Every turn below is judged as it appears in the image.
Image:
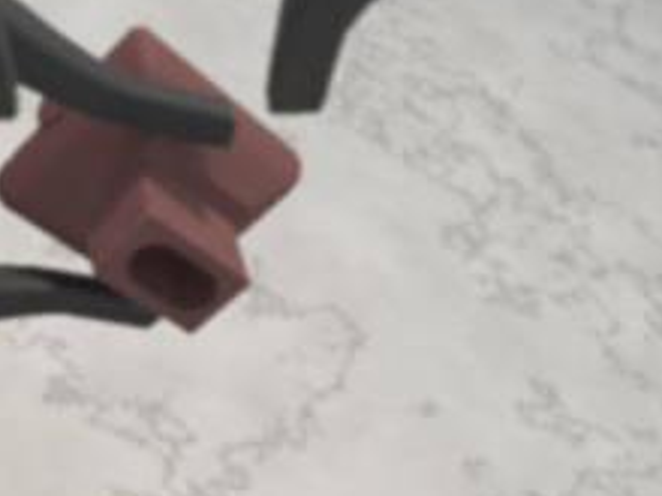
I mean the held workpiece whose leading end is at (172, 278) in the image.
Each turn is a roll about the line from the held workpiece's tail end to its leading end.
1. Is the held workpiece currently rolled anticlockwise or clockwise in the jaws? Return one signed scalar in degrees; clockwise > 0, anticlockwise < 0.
26

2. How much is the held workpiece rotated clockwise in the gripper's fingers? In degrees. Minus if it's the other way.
26
